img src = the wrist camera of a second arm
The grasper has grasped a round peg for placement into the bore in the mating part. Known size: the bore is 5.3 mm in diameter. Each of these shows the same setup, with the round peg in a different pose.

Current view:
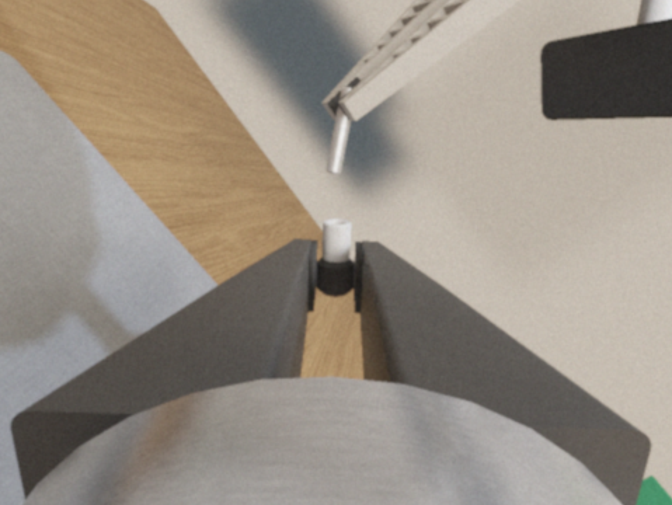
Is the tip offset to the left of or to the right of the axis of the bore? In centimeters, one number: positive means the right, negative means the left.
-0.18
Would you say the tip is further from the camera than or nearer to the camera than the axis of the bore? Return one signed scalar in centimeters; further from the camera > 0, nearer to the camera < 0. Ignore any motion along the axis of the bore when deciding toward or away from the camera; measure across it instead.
0.26
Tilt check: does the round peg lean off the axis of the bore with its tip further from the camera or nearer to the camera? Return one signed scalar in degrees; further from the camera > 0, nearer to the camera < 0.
-8
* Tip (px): (332, 173)
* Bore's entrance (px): (336, 222)
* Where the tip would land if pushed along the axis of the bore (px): (331, 220)

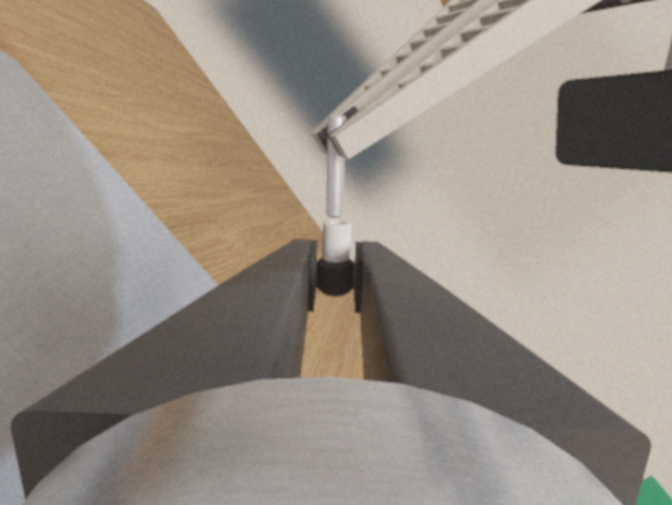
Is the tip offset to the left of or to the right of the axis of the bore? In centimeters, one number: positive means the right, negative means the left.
-0.09
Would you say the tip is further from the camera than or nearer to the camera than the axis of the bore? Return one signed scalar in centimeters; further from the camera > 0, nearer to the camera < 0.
-1.92
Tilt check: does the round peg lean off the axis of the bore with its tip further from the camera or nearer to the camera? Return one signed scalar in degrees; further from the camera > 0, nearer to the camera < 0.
0
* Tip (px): (334, 216)
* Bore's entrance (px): (336, 222)
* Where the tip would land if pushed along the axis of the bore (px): (333, 238)

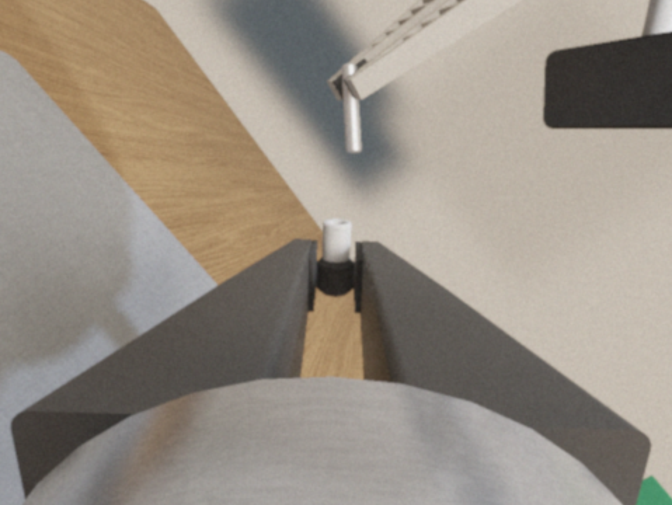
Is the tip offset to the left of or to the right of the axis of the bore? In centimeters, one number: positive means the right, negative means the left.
0.47
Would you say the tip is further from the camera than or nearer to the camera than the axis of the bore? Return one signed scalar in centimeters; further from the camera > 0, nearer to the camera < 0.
0.29
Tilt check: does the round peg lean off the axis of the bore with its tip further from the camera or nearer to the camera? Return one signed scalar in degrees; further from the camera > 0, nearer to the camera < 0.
-8
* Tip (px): (353, 152)
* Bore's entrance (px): (336, 222)
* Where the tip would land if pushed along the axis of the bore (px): (351, 220)

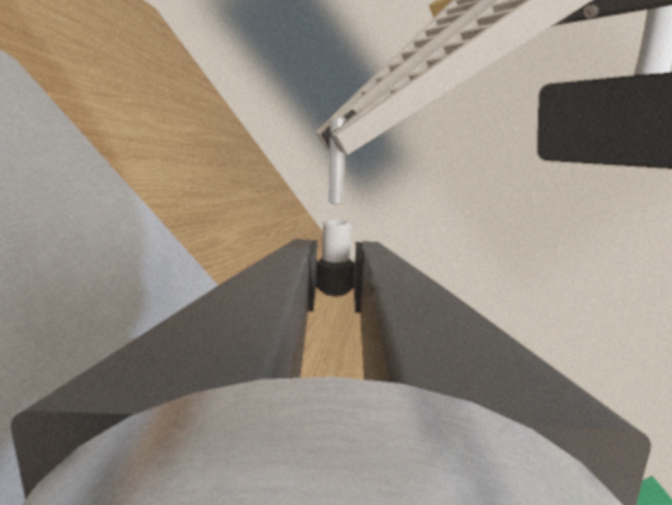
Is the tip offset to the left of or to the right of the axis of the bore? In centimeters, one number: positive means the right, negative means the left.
-0.06
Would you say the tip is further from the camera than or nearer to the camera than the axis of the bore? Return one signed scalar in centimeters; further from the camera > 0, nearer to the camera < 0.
0.11
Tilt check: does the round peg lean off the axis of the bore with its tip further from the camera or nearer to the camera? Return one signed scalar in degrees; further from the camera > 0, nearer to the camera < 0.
0
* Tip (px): (335, 203)
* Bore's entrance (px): (336, 222)
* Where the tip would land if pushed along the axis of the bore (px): (335, 221)

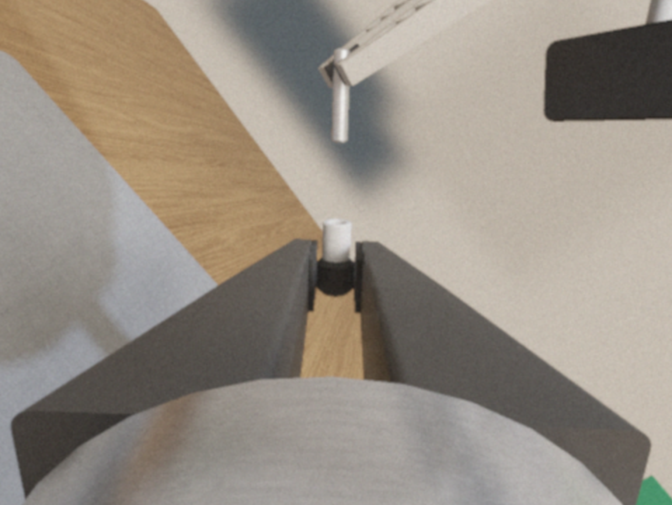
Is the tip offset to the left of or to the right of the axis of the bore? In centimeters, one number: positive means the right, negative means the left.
0.00
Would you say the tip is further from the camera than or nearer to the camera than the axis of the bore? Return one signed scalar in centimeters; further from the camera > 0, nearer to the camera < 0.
0.00
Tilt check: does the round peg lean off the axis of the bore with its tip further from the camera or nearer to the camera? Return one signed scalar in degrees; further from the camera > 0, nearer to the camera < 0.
0
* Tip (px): (339, 142)
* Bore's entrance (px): (336, 222)
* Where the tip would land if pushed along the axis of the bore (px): (336, 222)
